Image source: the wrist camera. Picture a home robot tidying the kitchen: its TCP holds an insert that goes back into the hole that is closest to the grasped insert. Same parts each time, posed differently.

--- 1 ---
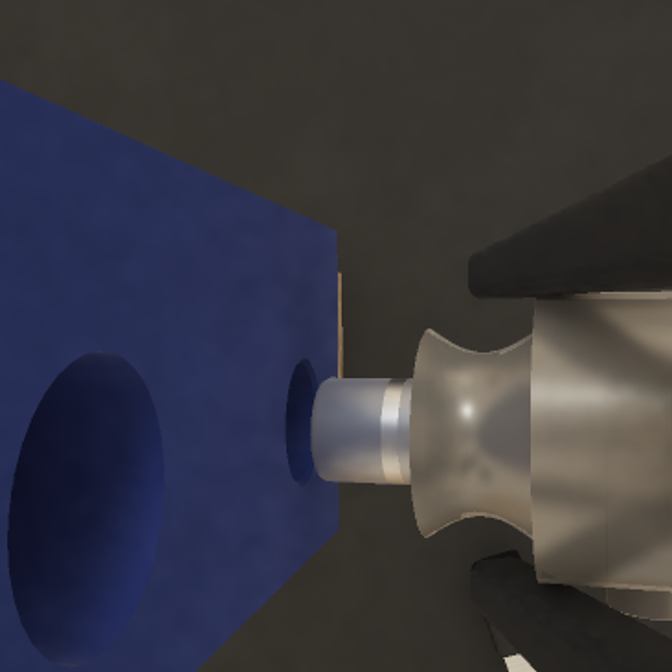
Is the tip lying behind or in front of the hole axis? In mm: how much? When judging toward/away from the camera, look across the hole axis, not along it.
Behind, 1.3 mm
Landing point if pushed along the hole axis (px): [307, 428]
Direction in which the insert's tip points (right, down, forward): [-0.97, 0.01, 0.25]

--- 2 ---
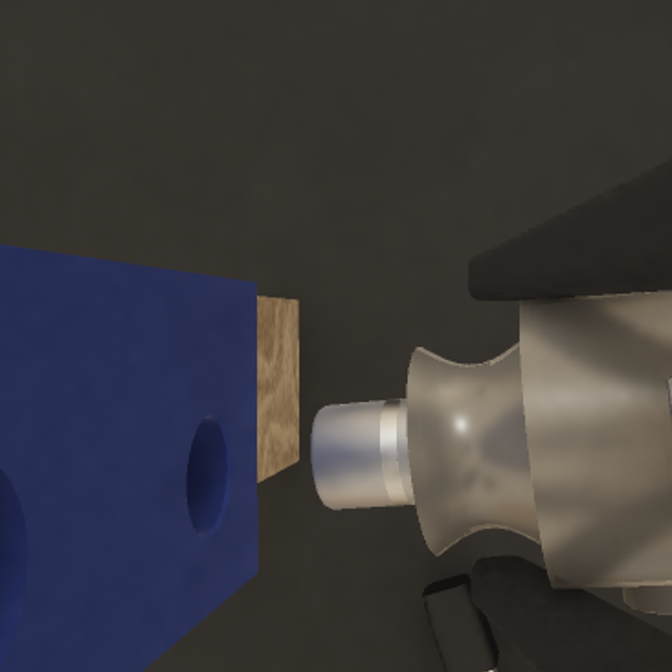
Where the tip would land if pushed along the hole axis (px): [211, 454]
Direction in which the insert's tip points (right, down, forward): [-0.96, 0.12, 0.25]

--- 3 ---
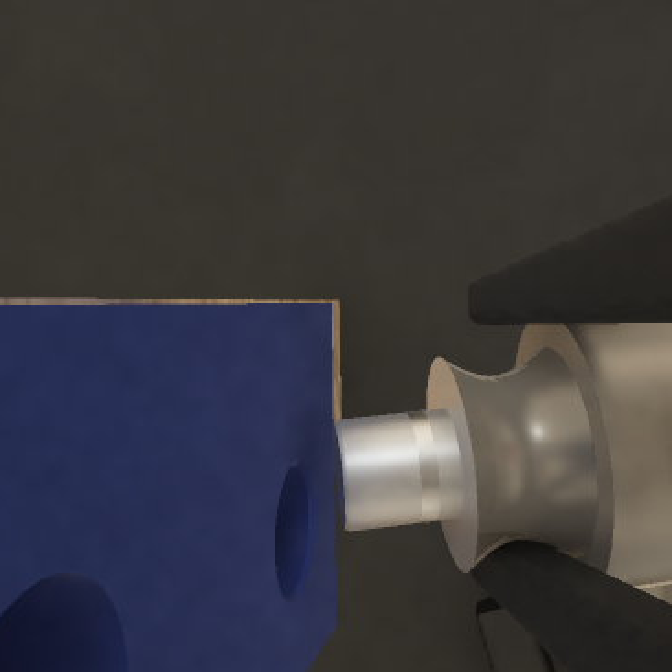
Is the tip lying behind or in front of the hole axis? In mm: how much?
Behind, 1.8 mm
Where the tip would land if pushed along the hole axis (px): [304, 474]
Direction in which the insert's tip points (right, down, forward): [-0.99, 0.09, -0.12]

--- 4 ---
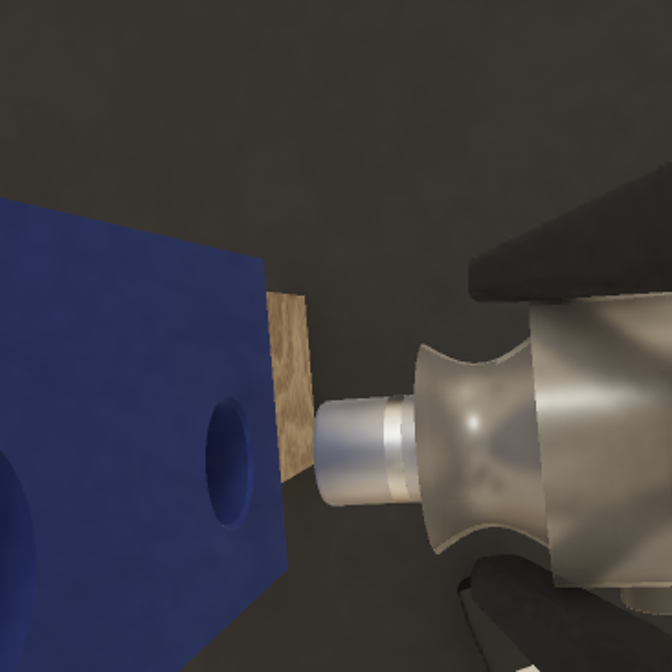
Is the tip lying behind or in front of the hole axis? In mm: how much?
Behind, 5.3 mm
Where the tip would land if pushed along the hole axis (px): [251, 457]
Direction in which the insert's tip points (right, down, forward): [-0.97, 0.09, 0.20]

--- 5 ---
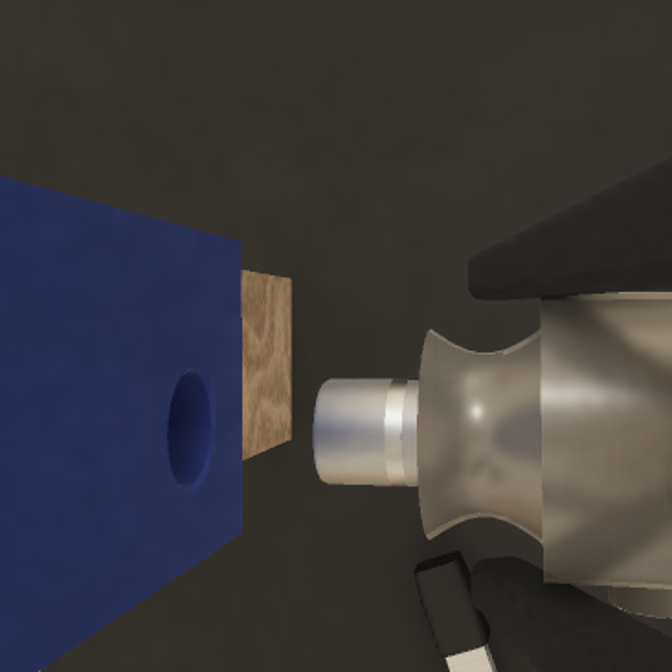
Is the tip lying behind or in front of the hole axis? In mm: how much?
0.0 mm
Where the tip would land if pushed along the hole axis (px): [193, 428]
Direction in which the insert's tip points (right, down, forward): [-0.98, 0.01, 0.20]

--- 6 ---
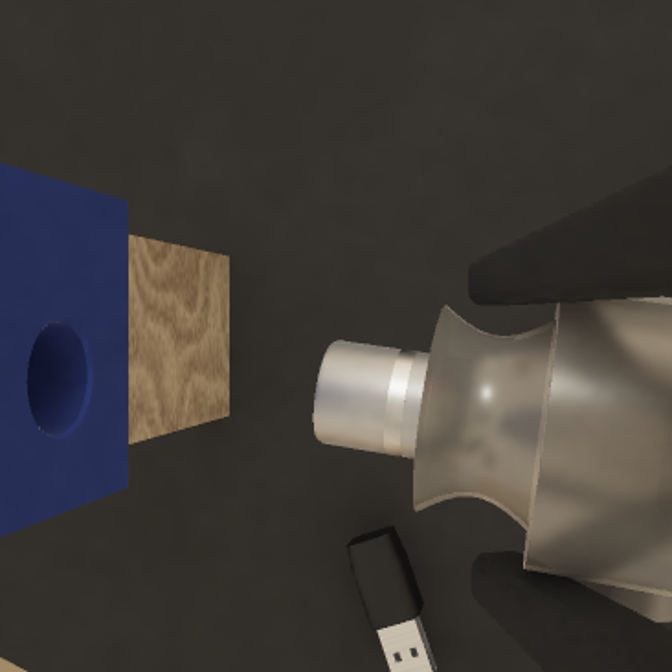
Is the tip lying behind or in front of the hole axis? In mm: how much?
Behind, 1.7 mm
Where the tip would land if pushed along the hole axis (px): [70, 388]
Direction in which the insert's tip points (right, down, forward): [-0.97, -0.13, 0.20]

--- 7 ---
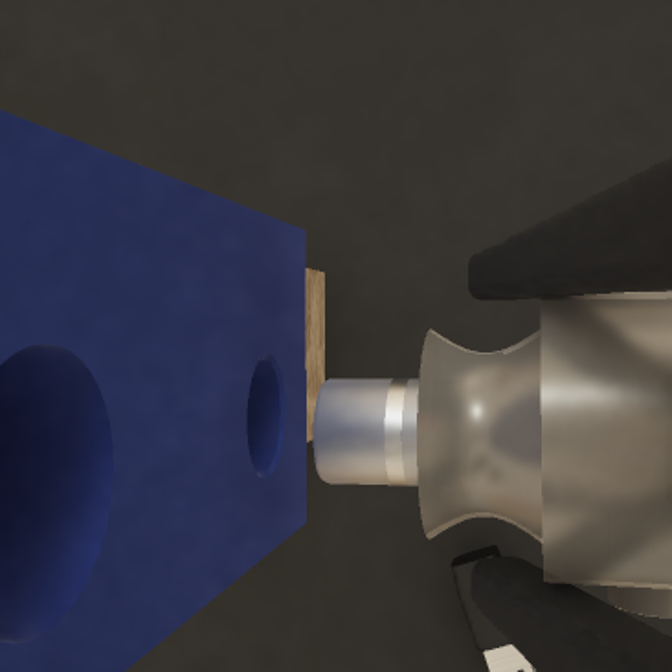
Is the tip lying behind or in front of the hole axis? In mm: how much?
In front, 0.8 mm
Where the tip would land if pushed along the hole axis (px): [264, 429]
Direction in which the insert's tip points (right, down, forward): [-0.98, 0.01, 0.20]

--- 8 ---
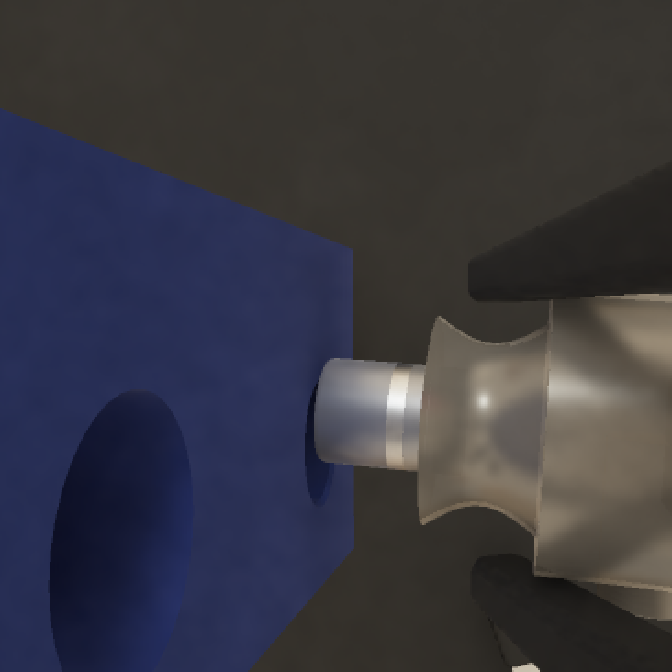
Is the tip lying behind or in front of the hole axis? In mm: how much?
In front, 0.5 mm
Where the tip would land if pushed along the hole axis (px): [321, 409]
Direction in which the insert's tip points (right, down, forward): [-0.98, -0.06, 0.19]
